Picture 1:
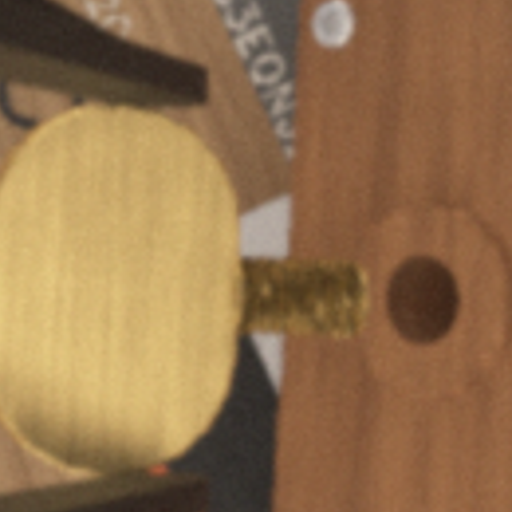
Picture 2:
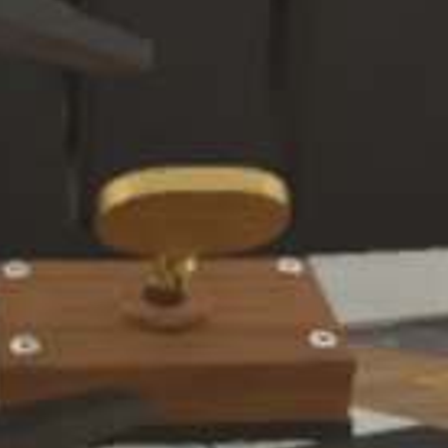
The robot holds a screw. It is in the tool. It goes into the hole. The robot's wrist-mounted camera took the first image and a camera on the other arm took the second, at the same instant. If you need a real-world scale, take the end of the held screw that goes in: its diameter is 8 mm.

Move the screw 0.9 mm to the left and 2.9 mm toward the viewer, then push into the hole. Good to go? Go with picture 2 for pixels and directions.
No. That move goes the wrong way. Swing the screw's rear end 7° to the left and 32° away from the viewer, pivoting on its leading end. Shift the screw 0.9 mm to the left and 2.9 mm away from the viewer. Then slide it straight in.
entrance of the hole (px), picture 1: (421, 299)
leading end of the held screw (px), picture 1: (355, 299)
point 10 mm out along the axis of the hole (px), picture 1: (364, 298)
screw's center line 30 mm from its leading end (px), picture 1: (64, 286)
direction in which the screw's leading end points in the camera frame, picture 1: [0.97, 0.07, 0.25]
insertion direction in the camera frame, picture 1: [0.68, 0.10, 0.73]
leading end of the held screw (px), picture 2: (169, 273)
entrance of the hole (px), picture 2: (163, 296)
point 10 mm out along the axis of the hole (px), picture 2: (167, 253)
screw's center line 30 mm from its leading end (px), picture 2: (196, 200)
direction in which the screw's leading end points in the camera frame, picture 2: [-0.11, 0.56, 0.82]
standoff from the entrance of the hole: 7.2 mm
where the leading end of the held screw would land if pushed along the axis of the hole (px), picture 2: (167, 304)
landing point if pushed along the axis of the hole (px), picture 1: (396, 300)
